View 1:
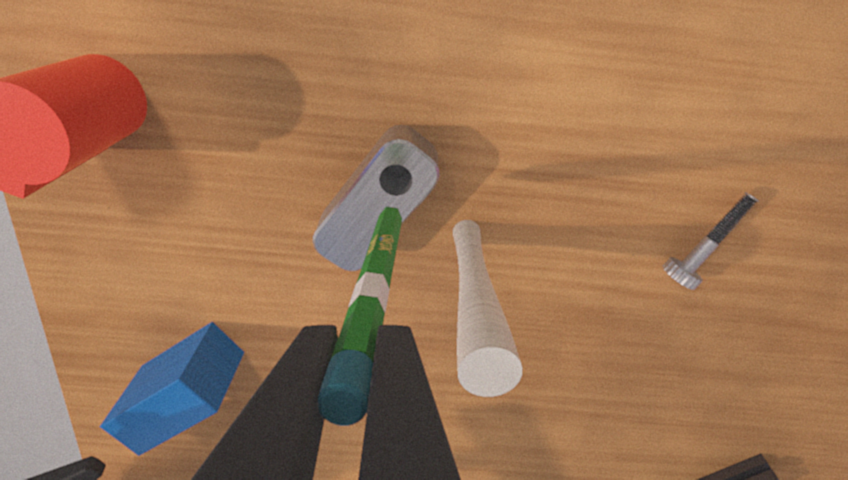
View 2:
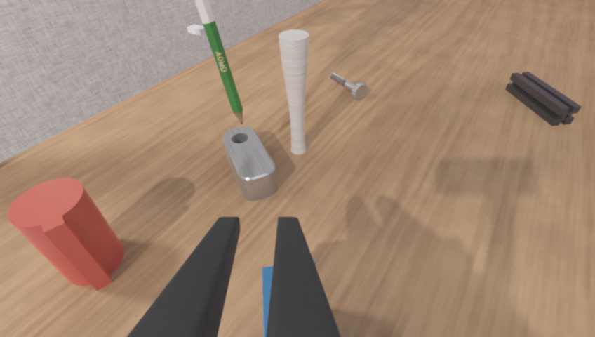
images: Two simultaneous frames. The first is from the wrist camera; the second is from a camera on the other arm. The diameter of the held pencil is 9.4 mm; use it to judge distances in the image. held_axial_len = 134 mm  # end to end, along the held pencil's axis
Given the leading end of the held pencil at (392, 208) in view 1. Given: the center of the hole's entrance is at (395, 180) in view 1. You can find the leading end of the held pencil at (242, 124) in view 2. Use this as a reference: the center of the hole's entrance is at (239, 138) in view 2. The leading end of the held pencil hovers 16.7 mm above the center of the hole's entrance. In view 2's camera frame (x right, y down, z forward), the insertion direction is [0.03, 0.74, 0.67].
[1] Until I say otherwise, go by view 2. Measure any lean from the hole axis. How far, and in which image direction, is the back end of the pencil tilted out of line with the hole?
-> 7° to the left

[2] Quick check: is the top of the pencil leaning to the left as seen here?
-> Yes.

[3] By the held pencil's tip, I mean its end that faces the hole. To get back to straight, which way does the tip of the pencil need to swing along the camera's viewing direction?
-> Away from the camera

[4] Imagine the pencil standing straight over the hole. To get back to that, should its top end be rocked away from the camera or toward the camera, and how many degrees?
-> Toward the camera, 5 degrees.

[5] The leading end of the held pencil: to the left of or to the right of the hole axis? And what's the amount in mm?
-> Right, 4.1 mm

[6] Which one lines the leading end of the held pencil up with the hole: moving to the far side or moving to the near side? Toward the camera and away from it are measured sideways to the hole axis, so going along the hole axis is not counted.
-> Far side

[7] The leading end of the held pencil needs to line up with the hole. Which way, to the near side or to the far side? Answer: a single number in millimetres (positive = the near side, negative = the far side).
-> -4.5
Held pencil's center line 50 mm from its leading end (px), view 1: (382, 248)
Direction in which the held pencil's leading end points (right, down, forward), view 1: [0.02, -0.34, 0.94]
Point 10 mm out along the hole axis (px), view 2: (238, 128)
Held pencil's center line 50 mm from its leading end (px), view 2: (223, 65)
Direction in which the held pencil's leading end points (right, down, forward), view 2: [0.17, 0.77, 0.62]
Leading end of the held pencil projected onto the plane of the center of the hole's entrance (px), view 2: (245, 140)
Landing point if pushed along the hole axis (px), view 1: (394, 193)

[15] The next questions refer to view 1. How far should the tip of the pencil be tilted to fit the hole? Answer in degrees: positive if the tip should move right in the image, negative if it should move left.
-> -2°

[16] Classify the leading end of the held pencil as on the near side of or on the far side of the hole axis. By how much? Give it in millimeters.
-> Far side, 6.1 mm

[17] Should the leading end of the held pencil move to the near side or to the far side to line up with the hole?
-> Near side
